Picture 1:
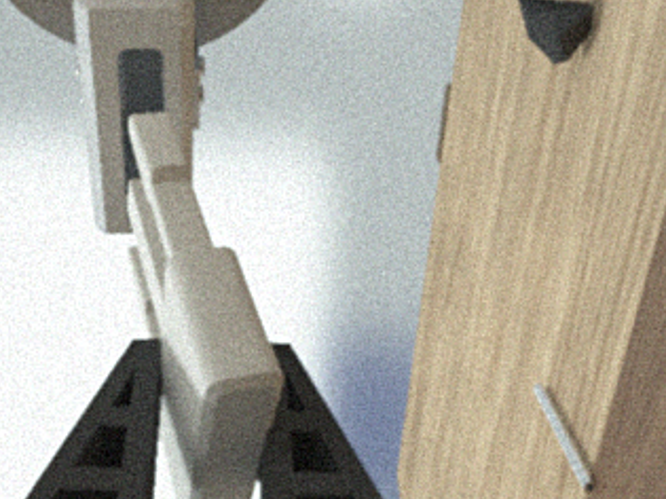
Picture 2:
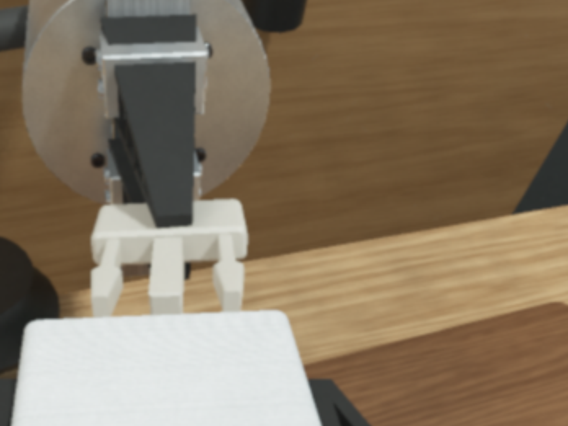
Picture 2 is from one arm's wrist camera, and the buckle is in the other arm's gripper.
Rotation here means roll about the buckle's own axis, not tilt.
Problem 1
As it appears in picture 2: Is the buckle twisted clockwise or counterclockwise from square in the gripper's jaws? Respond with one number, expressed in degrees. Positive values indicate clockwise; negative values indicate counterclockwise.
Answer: -4

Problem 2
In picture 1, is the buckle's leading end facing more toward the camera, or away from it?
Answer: Away
